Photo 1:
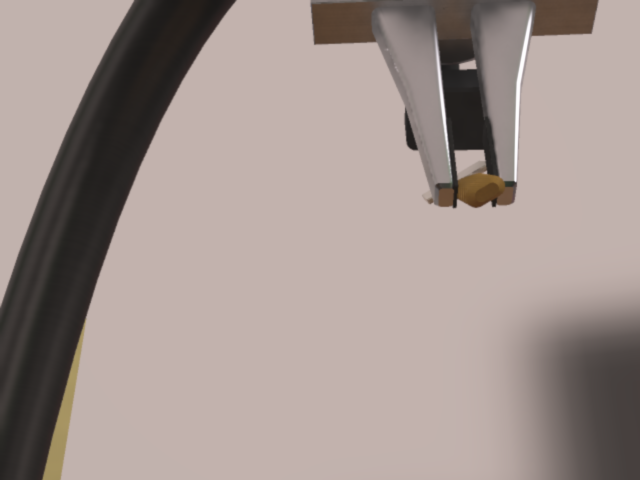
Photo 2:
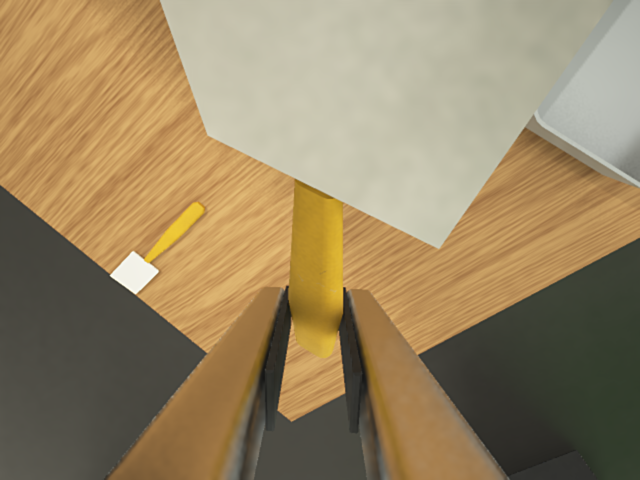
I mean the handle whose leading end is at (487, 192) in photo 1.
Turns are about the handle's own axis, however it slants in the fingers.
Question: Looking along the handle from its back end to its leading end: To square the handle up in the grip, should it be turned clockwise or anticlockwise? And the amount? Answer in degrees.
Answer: anticlockwise, 30 deg
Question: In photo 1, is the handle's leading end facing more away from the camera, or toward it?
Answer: toward
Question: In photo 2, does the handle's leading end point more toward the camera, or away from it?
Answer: away
